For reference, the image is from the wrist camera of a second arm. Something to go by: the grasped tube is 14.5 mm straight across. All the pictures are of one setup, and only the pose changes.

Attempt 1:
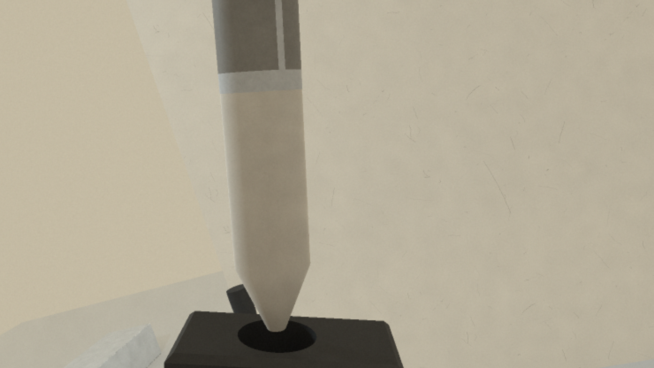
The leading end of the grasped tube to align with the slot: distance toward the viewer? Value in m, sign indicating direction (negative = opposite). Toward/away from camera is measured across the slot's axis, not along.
0.0001

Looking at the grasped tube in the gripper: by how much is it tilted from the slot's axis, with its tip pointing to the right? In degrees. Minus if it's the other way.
6

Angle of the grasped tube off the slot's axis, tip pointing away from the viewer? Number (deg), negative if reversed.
0

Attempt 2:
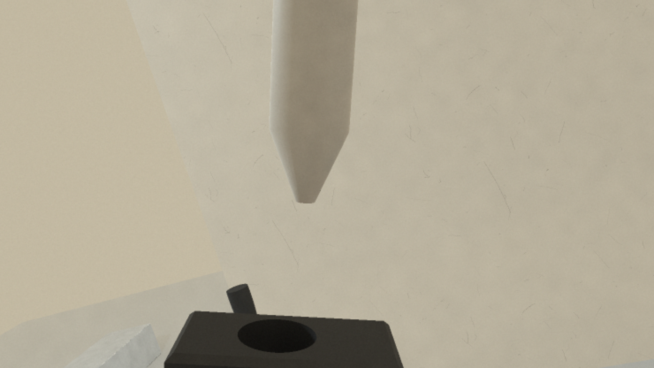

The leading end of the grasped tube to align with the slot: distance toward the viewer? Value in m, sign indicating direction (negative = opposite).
0.0006

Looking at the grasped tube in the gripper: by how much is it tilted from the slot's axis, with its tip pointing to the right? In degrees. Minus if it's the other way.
0

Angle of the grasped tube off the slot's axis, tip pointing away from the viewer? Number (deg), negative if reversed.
0

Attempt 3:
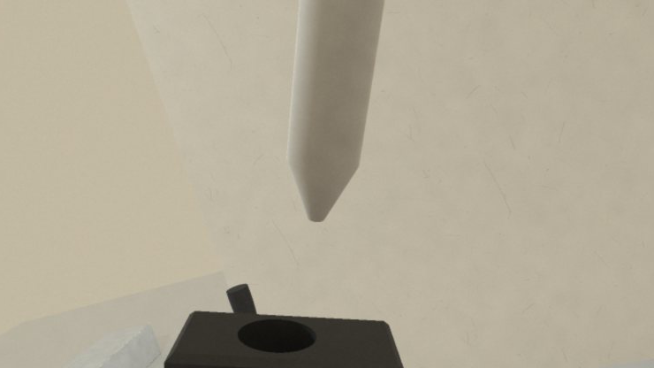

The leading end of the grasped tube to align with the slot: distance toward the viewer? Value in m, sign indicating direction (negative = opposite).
0.0127

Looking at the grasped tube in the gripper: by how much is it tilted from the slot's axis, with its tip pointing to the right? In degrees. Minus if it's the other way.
-3

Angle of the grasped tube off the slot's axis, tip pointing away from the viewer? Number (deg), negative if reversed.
16

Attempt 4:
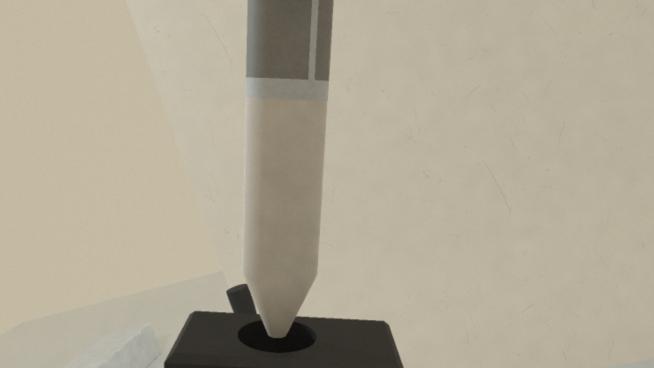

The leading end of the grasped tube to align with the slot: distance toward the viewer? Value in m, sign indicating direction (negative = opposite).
0.0000

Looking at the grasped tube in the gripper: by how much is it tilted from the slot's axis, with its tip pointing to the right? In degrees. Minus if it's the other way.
0

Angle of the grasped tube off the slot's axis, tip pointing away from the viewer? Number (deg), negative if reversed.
0

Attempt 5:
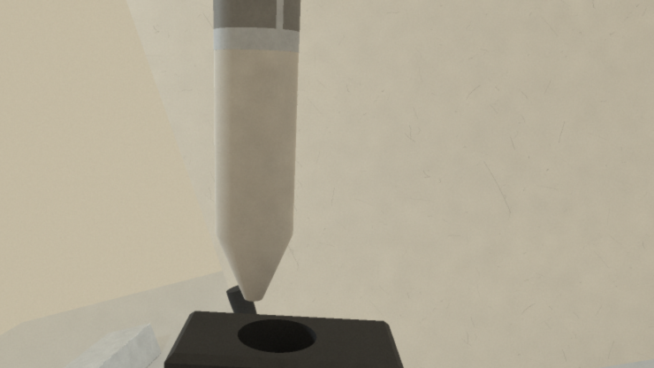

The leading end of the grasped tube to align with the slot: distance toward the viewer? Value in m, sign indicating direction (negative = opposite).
-0.0004

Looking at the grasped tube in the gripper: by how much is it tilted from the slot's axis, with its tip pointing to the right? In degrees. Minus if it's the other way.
1

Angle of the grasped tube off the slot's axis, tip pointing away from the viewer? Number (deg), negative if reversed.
1

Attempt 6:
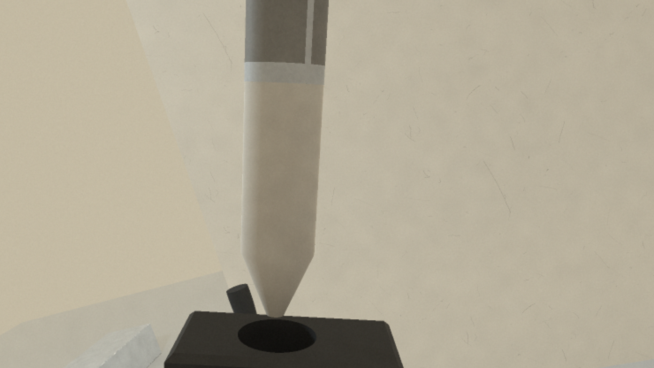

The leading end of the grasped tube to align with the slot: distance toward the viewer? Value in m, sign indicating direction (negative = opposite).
0.0039

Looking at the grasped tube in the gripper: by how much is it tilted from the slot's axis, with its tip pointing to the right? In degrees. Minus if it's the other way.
0

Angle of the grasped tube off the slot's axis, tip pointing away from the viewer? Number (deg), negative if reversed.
0

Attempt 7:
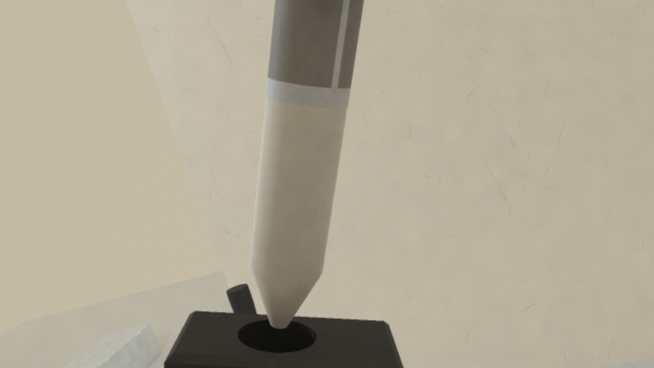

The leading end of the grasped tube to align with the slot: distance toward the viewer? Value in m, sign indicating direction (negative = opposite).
0.0044

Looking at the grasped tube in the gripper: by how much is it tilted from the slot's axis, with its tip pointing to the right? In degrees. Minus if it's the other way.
-4

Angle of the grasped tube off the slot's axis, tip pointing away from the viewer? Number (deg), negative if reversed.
7

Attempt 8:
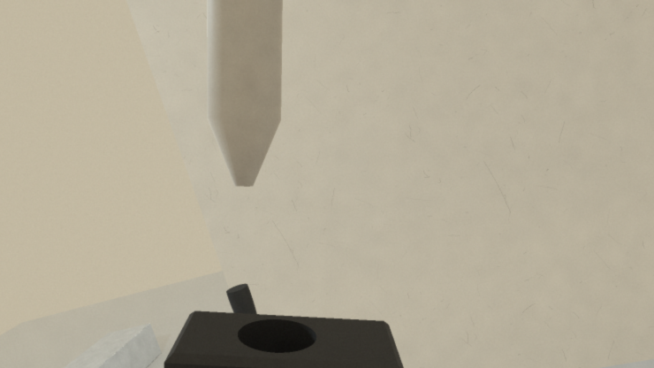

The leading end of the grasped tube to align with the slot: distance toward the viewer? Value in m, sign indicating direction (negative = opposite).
0.0091

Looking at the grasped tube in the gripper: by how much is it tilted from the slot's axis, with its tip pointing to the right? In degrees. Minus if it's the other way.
1

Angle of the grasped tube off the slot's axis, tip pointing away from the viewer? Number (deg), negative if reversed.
-8
